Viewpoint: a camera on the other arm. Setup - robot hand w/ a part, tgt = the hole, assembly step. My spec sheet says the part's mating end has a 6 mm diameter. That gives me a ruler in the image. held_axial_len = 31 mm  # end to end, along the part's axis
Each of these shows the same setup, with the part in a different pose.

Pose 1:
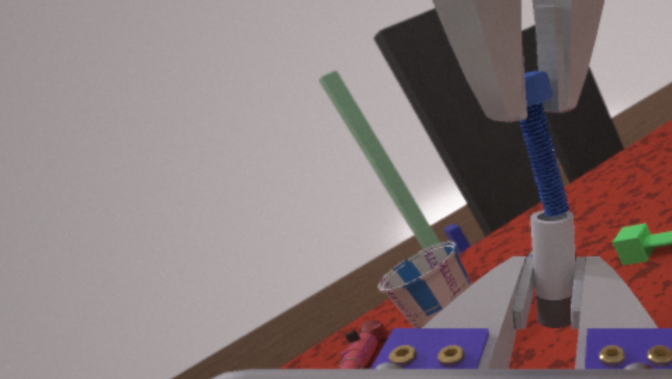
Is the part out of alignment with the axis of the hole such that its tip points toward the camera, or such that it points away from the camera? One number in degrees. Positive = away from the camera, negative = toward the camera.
2

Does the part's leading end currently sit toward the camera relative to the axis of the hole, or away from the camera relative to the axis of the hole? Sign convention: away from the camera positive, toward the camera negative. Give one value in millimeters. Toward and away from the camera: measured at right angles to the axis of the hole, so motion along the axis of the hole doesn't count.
0.9

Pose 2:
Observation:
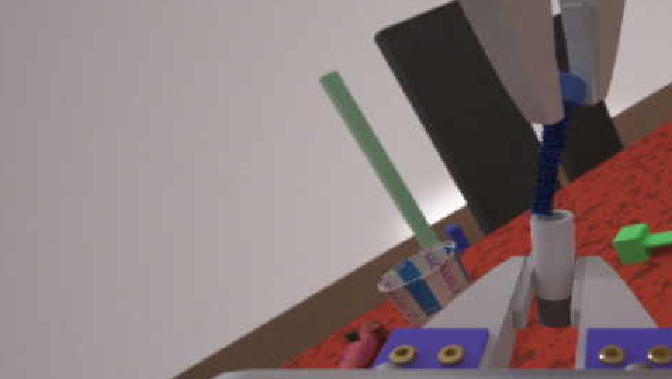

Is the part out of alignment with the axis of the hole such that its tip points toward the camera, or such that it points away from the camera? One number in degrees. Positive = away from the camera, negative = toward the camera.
-15

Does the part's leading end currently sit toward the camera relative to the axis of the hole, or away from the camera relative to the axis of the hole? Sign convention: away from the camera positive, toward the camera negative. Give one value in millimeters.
-2.0

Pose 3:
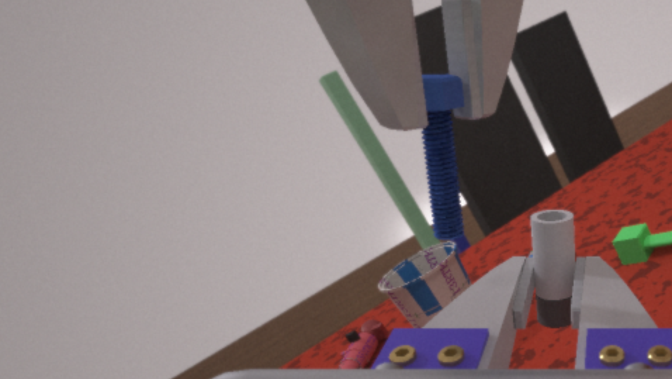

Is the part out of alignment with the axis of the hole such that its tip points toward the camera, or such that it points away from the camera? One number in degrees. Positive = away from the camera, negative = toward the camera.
1

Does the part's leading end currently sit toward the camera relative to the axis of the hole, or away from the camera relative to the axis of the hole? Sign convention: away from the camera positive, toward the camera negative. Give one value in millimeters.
-10.5

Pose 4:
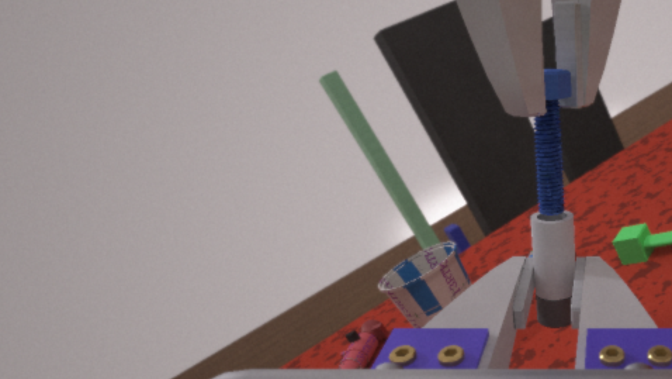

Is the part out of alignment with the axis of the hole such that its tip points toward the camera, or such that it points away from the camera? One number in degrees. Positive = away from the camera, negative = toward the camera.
0

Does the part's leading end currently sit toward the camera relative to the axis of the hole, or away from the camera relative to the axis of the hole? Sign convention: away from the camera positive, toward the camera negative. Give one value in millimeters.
0.0

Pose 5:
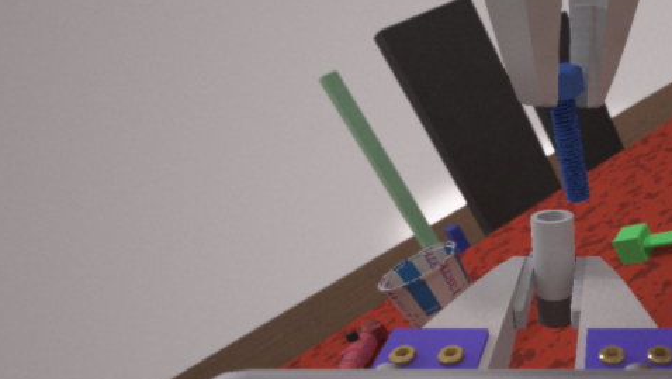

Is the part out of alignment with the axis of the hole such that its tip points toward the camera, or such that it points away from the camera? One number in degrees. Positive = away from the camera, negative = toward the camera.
10

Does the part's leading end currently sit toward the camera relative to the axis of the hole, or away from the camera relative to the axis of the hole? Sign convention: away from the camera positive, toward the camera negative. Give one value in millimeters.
7.2

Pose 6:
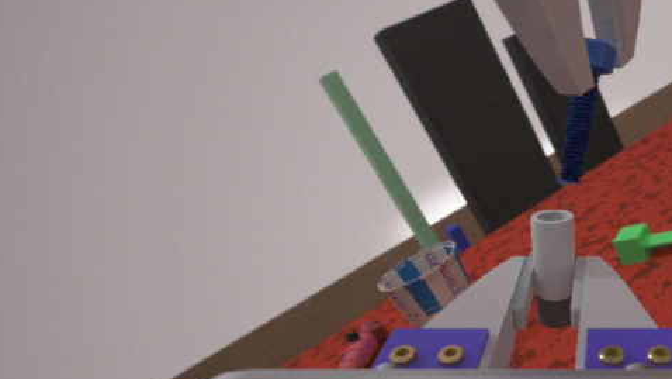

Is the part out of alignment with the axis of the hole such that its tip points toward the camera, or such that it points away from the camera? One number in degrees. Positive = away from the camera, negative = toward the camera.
-14

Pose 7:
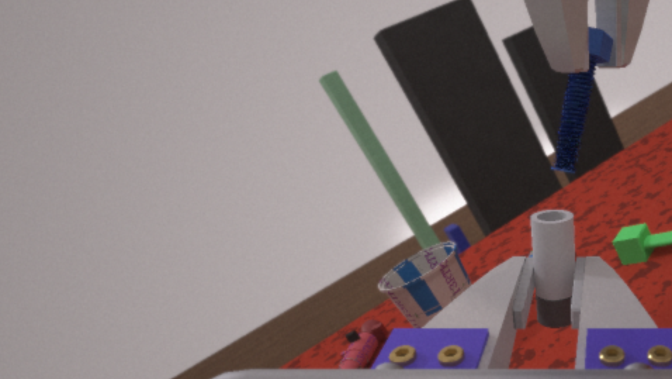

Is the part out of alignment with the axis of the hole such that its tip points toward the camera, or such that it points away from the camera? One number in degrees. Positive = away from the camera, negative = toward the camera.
-13

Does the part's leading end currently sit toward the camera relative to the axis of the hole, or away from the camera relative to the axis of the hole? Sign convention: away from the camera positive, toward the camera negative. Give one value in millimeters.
0.6

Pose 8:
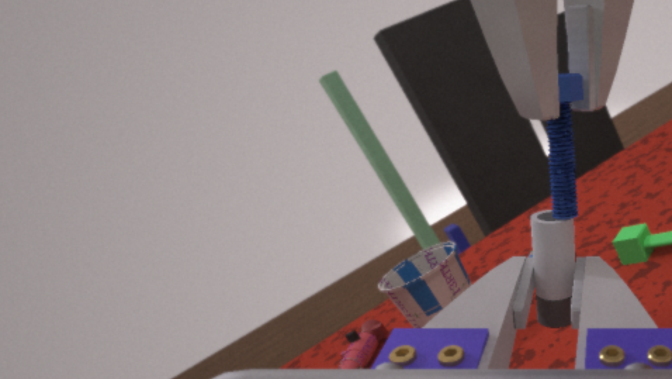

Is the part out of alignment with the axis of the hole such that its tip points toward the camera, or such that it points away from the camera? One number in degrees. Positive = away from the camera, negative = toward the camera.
-4

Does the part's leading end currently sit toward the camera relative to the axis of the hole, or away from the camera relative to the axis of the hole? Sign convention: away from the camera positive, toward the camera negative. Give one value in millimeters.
-1.4
